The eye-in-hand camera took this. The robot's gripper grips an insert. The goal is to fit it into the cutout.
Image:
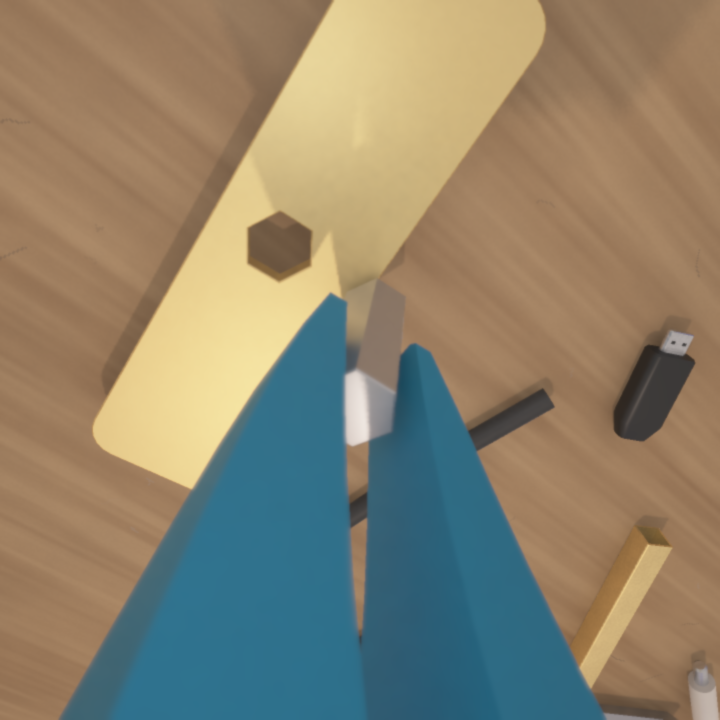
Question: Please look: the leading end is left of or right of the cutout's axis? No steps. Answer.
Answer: right
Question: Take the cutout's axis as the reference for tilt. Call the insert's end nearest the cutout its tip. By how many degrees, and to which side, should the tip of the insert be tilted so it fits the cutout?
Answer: 11° to the left
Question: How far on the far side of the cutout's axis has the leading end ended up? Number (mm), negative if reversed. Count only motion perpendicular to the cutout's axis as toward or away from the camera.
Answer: 18.1
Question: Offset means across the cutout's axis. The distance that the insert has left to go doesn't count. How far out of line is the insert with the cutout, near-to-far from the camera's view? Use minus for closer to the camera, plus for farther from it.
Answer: +18.1 mm
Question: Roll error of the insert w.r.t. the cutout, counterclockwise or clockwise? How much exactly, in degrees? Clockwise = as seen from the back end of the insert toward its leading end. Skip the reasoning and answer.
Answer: counterclockwise, 2 degrees
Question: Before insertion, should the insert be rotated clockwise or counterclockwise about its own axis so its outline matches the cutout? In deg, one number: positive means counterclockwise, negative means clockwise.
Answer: -2
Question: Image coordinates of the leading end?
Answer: (375, 309)
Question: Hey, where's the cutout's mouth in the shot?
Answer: (279, 247)
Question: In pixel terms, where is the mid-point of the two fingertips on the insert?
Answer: (358, 347)
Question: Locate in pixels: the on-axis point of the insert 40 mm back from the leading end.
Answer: (358, 389)
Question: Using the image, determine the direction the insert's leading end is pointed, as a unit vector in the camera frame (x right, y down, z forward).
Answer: [0.11, -0.46, 0.88]
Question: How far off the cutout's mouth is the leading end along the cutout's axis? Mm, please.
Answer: 1.6 mm
